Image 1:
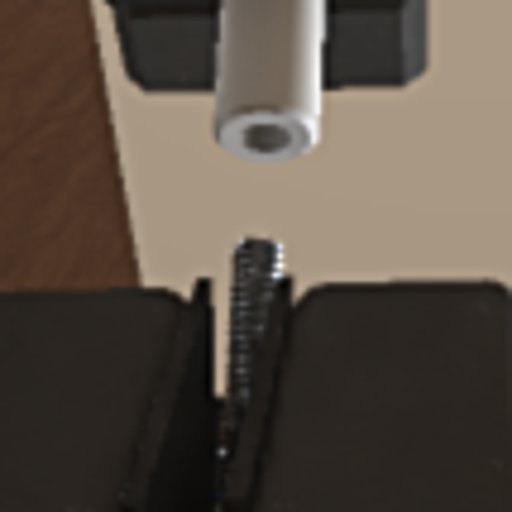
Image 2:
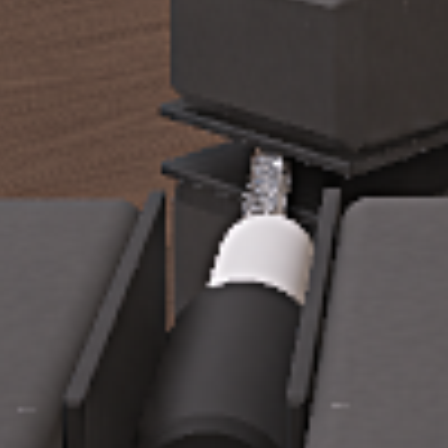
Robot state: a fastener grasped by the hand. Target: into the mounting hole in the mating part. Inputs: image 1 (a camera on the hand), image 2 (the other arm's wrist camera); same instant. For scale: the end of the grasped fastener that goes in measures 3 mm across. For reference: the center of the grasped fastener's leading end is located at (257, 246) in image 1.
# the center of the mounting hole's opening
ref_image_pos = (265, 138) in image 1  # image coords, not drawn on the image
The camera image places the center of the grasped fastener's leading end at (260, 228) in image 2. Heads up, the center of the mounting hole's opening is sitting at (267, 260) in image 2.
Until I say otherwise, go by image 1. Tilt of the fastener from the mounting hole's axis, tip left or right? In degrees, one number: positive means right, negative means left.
-0.2
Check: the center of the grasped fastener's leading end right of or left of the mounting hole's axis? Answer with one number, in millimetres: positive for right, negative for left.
-0.1
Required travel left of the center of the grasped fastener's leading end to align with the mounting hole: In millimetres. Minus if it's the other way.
-0.1
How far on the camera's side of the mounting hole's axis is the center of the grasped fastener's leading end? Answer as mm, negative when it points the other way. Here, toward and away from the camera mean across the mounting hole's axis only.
-1.1
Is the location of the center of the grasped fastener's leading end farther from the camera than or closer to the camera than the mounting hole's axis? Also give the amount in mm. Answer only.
Farther, 1.1 mm
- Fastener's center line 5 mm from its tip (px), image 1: (253, 327)
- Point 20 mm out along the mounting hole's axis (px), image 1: (249, 461)
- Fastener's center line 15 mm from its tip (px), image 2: (273, 157)
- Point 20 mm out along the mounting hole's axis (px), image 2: (291, 160)
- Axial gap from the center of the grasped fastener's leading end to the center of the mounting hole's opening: 6.6 mm
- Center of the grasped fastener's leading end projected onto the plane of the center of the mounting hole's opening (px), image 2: (251, 264)
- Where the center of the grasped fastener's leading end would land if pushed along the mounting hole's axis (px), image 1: (262, 147)
